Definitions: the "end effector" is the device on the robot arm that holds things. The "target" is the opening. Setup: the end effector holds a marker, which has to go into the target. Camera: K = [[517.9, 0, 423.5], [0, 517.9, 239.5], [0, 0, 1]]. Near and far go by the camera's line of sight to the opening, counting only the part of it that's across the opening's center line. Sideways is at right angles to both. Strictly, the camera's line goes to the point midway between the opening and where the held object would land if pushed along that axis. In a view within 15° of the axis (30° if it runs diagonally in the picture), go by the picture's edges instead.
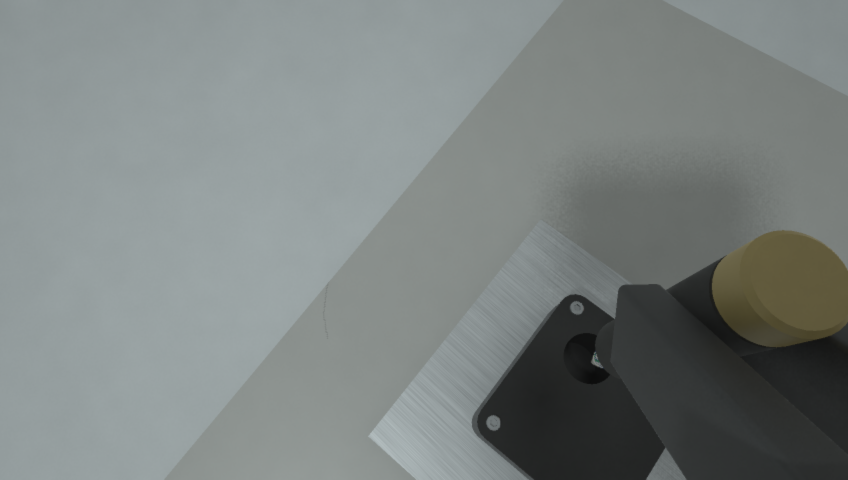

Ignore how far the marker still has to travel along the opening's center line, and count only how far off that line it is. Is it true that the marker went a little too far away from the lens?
No
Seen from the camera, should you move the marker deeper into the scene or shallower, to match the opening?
Deeper
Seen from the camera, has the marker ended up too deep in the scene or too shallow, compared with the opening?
Too shallow
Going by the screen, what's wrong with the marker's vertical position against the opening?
It's low
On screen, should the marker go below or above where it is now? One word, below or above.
above
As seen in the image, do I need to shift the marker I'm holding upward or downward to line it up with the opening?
upward
